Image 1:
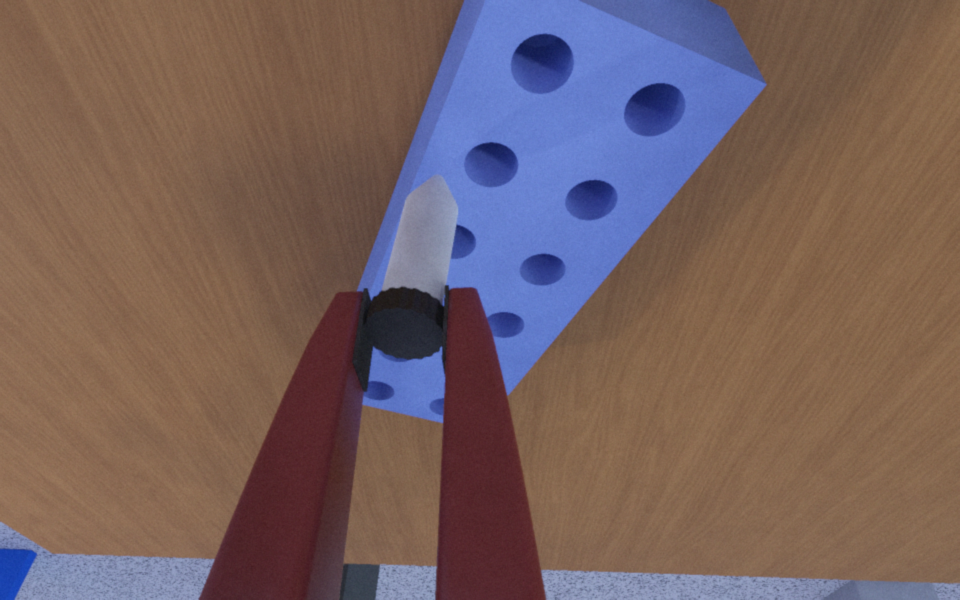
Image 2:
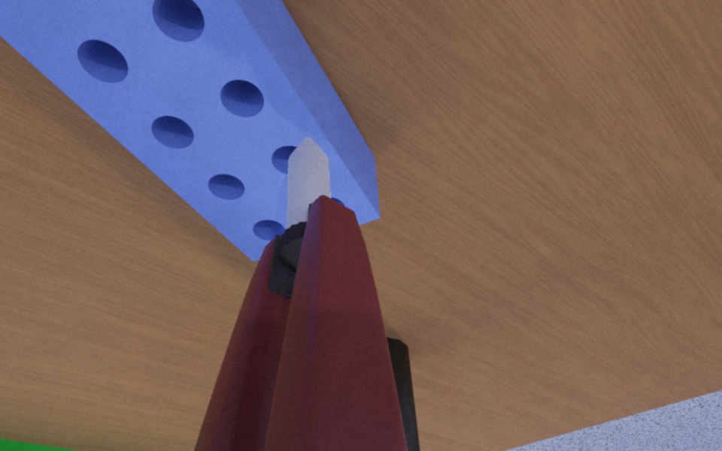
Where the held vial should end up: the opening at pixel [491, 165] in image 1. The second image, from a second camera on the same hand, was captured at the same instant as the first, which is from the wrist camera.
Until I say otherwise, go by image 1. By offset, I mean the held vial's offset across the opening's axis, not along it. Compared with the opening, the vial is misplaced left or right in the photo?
Left
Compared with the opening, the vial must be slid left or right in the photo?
Right
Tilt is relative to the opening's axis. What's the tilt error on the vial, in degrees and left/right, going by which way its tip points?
3° right
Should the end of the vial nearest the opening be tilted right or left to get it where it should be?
left
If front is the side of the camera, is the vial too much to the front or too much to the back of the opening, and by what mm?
Too much to the back, 3.7 mm.
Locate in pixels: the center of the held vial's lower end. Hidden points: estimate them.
(437, 179)
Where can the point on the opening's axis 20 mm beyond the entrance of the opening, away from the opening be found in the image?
(489, 209)
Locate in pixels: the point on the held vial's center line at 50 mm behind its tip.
(410, 304)
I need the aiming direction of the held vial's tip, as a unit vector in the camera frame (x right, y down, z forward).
[0.09, -0.74, 0.67]
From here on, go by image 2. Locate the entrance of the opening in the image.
(290, 160)
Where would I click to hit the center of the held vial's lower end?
(308, 141)
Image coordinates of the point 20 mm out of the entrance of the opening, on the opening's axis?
(287, 193)
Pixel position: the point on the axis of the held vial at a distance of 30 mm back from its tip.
(309, 191)
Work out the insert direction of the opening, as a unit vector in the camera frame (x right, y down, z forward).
[-0.03, -0.75, 0.66]
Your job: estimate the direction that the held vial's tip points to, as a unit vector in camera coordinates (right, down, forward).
[-0.08, -0.73, 0.67]
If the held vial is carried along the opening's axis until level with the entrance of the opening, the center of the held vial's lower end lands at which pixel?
(308, 134)
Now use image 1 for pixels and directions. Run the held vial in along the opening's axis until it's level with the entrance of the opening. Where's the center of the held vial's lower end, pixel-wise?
(438, 171)
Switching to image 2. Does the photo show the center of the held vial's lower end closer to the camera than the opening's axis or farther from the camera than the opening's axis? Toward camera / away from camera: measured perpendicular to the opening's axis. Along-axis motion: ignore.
Closer
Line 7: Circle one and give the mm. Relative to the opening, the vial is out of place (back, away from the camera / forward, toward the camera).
Forward, toward the camera, 14.5 mm
